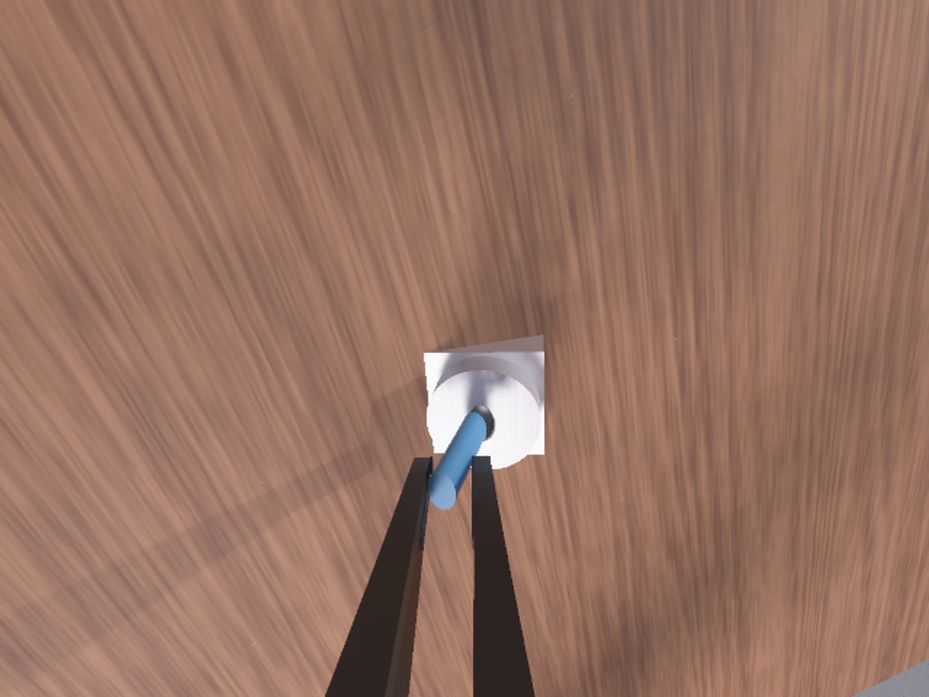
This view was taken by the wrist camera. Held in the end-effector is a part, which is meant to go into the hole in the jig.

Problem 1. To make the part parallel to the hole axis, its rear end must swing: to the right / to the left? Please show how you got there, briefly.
Leading end at (474, 428)
30 mm back along its center line: (446, 482)
If it were straight, that would be at (463, 484)
The difference has a component of 18.0 px to the left
At about 3.46 px/mm, that's 18.0 / 3.46 = 5.2 mm
Its rear end leans asin(5.2 / 30) = 10° that way, so its leading end points to the right
Answer: right

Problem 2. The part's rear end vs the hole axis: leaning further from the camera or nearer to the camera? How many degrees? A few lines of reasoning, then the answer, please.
If it were straight, the part would be seen about 33° from end-on
It's seen about 36° from end-on
Its rear end leans 36 - 33 = 3° further from the camera, so its leading end points nearer to the camera
Answer: 3° further

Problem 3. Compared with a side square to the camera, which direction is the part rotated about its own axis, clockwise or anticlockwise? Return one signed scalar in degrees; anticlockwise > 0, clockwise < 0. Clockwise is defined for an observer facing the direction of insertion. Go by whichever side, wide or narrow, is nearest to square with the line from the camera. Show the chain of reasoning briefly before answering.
Across its leading end, its midline runs from (462, 426) to (486, 429)
Square to the camera, that would run from (463, 422) to (485, 434)
So it's rolled about 25° anticlockwise
Answer: 25

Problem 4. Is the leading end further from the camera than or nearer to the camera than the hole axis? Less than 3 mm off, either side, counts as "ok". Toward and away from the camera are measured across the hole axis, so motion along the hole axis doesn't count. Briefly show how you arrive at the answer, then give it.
Leading end at (474, 428), hole at (480, 423)
Gap along the axis ≈ 3.0 mm
Pushed straight in, it lands at (475, 423)
Its miss has a component of 0.9 px further from the camera
Scale that way ≈ 2.45 px/mm
Offset = 0.9 / 2.45 = 0.4 mm
Answer: ok
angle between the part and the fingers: 16°
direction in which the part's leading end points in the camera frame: [0.30, -0.38, 0.88]
